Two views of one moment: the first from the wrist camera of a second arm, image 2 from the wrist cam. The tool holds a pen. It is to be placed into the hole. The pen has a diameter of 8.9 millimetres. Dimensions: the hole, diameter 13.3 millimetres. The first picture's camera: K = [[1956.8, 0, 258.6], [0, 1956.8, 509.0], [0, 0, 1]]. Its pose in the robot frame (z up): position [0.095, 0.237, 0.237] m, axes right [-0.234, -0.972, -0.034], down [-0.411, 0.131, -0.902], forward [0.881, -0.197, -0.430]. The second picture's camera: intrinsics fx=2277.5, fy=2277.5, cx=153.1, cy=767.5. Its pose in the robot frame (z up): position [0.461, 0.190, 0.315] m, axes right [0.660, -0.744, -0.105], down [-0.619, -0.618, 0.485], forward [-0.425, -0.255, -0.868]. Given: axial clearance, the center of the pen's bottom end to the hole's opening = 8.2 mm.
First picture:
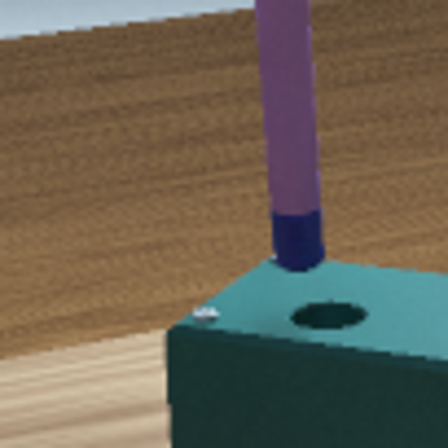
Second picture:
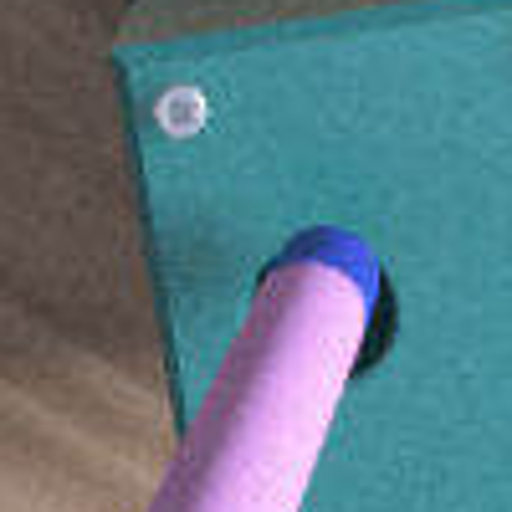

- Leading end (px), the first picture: (299, 264)
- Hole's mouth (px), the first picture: (327, 315)
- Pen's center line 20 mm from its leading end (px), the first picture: (292, 156)
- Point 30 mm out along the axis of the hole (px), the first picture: (324, 148)
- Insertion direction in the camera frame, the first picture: [0.03, 0.90, 0.43]
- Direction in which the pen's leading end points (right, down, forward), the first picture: [0.07, 0.86, 0.51]
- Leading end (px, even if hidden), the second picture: (327, 274)
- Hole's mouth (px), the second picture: (318, 316)
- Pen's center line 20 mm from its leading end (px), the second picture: (291, 356)
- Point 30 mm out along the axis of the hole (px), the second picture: (302, 438)
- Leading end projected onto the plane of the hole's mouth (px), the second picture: (331, 246)
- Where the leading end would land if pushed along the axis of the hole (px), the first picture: (300, 308)

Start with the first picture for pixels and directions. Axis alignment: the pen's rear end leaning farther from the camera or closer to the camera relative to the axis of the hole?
Closer

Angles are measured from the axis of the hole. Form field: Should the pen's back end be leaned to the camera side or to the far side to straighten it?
The back end should be leaned 5° to the far side.

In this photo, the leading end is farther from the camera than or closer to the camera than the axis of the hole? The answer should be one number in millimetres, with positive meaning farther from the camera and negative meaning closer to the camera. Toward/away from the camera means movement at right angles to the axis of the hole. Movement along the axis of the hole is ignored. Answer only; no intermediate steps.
4.2
